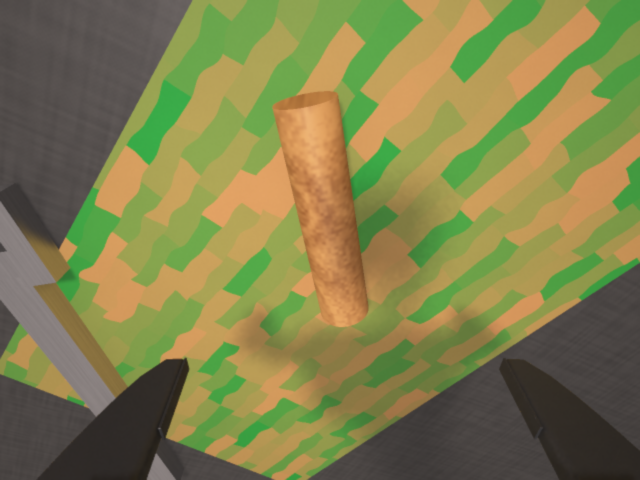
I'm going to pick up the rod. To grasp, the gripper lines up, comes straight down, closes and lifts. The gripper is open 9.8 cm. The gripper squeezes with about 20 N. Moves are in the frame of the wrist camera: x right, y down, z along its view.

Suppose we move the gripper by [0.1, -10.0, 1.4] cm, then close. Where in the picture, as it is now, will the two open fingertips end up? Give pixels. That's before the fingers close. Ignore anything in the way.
[205, 62] and [483, 66]

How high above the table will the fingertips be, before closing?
1.6 cm

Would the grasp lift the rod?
No.

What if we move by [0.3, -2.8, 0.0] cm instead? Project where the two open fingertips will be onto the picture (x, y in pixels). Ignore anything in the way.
[199, 272] and [511, 273]

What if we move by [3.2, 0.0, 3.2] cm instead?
[298, 336] and [543, 337]

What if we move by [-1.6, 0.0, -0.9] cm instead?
[123, 373] and [462, 373]

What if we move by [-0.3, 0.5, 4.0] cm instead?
[215, 343] and [449, 343]
